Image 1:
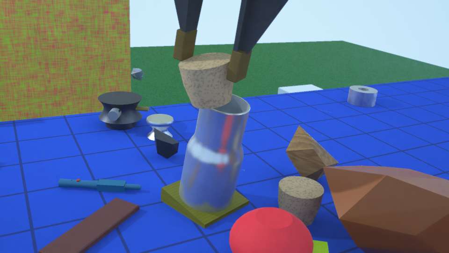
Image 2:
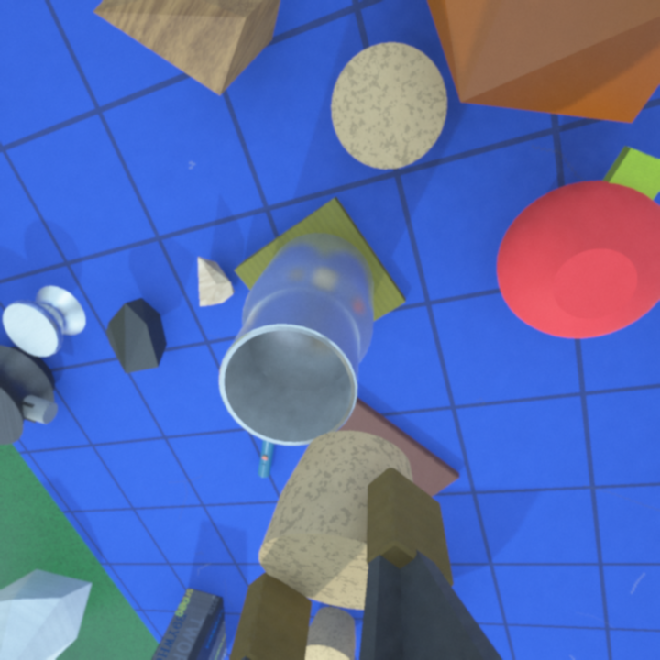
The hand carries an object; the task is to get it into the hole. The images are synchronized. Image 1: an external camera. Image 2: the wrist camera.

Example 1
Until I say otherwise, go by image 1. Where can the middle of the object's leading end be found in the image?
(211, 100)
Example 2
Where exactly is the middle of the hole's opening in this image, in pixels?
(226, 102)
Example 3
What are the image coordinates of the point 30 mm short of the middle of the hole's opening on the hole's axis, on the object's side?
(235, 58)
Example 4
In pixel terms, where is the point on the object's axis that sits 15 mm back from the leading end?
(207, 76)
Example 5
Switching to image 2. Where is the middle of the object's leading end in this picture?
(357, 463)
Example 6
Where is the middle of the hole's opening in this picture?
(287, 389)
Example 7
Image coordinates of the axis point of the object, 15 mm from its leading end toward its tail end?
(346, 527)
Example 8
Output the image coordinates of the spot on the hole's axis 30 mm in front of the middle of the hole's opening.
(259, 477)
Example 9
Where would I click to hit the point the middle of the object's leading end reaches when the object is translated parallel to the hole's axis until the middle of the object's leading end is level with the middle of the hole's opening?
(358, 441)
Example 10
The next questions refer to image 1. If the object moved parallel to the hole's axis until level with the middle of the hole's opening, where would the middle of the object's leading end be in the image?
(209, 112)
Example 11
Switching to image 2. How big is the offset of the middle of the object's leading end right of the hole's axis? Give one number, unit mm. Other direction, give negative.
18.4
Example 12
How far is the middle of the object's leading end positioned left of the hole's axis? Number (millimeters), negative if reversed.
-18.4
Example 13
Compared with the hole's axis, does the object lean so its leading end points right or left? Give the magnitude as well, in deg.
4° right
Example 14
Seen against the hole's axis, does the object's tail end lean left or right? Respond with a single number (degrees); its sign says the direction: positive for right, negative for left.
-4
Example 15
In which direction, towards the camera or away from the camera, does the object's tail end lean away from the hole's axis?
Away
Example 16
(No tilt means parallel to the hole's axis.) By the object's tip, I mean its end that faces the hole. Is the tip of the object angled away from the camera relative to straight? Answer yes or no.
no
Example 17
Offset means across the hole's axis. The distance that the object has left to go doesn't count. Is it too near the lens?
No
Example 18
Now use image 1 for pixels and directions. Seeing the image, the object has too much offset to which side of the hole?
The left
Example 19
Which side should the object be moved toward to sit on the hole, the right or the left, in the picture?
right
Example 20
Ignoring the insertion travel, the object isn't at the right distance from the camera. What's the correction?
Move it farther from the camera.
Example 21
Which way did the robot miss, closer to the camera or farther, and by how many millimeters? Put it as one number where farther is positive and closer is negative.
-19.5 mm
